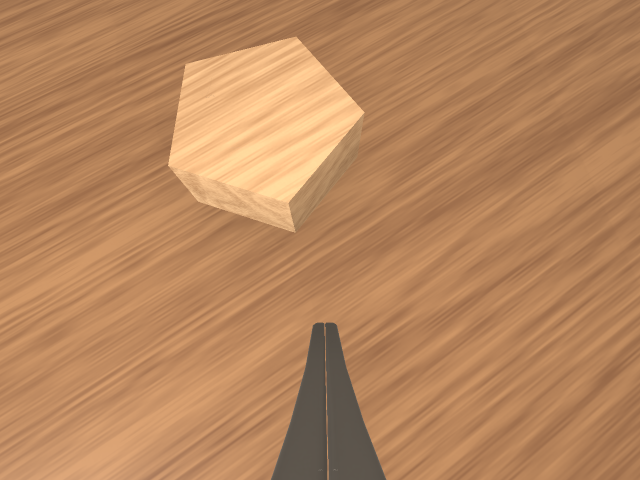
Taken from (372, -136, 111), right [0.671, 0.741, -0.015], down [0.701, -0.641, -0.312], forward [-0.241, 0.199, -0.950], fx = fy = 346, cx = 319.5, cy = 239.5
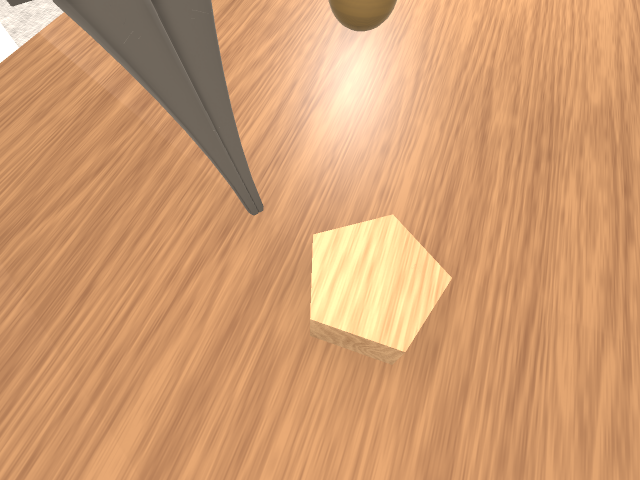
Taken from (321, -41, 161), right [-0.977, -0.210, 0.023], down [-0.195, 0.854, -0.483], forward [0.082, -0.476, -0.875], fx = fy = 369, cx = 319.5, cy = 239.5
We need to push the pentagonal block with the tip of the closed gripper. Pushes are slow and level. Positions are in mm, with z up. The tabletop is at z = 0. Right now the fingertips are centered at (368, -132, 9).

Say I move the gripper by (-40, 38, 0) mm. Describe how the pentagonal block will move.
It slides, and turns counterclockwise by about 15° (seen from above).

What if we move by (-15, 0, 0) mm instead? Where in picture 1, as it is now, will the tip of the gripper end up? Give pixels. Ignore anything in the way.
(290, 291)

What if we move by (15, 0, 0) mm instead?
(360, 371)
